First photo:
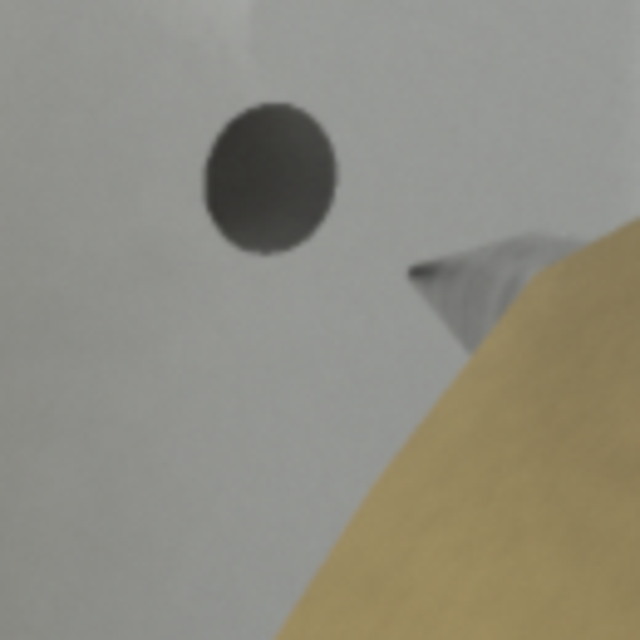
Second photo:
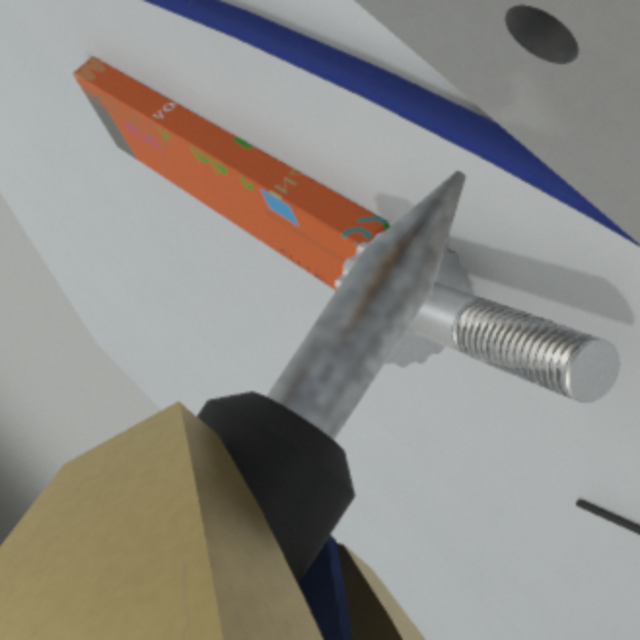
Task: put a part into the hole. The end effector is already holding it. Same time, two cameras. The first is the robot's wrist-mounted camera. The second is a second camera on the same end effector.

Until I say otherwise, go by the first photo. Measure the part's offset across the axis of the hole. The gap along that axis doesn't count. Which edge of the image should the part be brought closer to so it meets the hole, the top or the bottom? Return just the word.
top
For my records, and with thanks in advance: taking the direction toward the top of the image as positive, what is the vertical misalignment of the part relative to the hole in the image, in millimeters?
-2.1 mm
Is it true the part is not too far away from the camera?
Yes
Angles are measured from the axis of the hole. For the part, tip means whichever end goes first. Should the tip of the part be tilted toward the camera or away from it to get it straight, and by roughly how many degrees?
Toward the camera, 4°
